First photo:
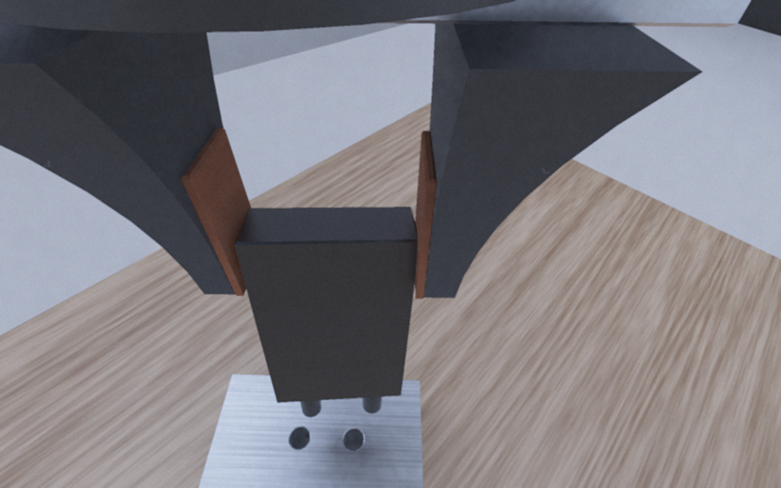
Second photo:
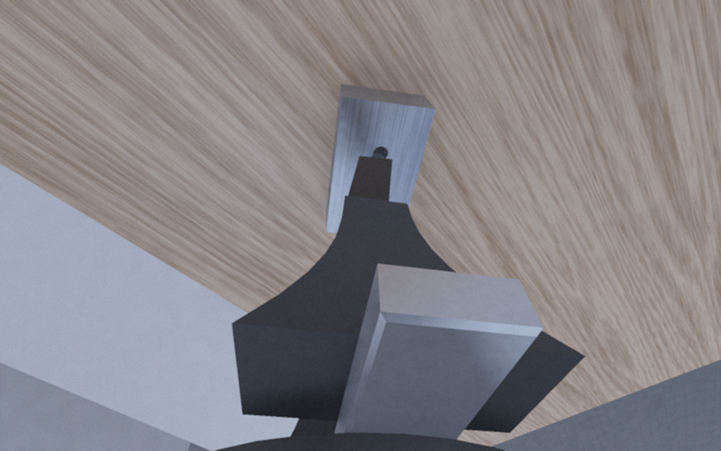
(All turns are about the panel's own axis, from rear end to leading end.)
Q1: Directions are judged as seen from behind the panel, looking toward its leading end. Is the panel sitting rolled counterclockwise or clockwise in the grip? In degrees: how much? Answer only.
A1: Counterclockwise, 6°
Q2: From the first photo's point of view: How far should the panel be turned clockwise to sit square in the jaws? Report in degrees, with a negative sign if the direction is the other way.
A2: 6
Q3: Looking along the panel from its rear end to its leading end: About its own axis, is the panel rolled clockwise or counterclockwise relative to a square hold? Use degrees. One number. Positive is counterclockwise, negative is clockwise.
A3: 6
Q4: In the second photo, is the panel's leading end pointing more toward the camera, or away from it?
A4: Away
